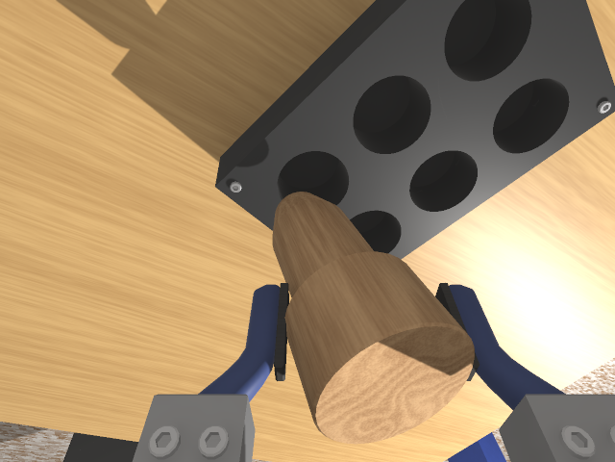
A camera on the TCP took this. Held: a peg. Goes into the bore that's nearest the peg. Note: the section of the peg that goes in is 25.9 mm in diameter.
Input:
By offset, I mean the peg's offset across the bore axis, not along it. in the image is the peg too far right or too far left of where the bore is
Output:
too far left

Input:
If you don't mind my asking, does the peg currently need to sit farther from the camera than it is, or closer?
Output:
closer

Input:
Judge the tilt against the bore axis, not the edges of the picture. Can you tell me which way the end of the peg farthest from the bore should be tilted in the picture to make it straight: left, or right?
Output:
Left

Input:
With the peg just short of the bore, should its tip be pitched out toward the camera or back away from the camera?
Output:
Out toward the camera

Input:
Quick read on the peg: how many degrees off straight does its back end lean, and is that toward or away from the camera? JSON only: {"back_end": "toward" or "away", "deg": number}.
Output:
{"back_end": "toward", "deg": 3}
